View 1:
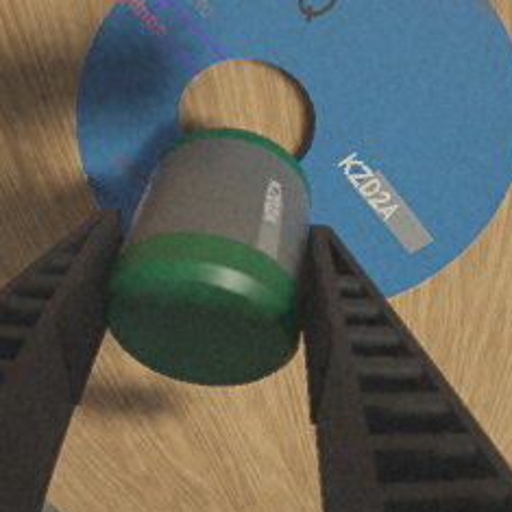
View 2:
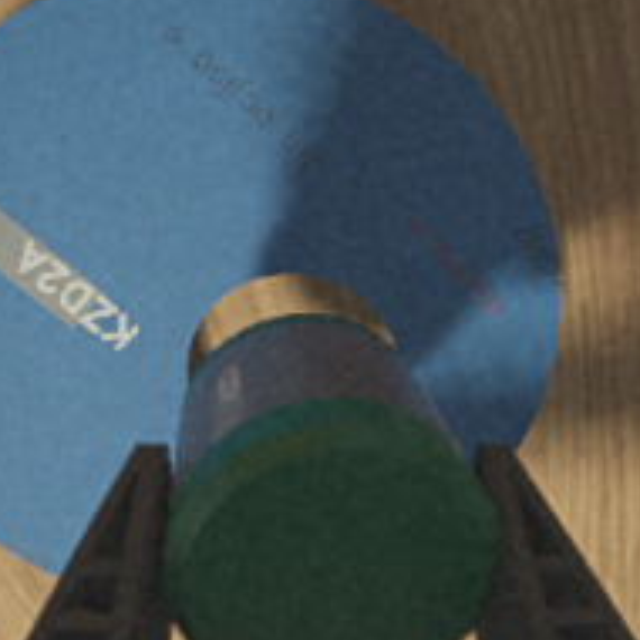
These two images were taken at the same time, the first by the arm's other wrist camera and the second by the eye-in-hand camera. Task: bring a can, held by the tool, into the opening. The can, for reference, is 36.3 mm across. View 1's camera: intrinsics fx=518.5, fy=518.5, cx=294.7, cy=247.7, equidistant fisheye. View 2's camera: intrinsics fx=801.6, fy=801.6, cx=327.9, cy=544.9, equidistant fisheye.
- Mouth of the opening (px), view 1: [245, 125]
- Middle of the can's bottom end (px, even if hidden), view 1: [231, 189]
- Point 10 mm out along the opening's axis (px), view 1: [243, 142]
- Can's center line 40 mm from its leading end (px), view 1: [198, 331]
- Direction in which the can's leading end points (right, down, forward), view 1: [0.06, -0.70, 0.71]
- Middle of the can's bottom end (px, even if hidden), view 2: [301, 426]
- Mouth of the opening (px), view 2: [291, 374]
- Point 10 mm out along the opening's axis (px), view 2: [292, 400]
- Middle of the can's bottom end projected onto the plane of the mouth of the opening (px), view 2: [299, 353]
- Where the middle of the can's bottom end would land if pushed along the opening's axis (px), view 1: [239, 138]
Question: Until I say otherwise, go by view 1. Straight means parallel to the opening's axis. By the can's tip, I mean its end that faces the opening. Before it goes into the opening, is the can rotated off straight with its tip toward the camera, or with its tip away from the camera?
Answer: It's rotated with its tip toward the camera.
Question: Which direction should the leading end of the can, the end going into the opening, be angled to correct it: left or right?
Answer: left
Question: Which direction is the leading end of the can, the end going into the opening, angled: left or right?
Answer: right
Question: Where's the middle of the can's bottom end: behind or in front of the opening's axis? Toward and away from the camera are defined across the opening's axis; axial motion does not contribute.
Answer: Behind
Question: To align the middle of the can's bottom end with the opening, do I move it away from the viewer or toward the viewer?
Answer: Toward
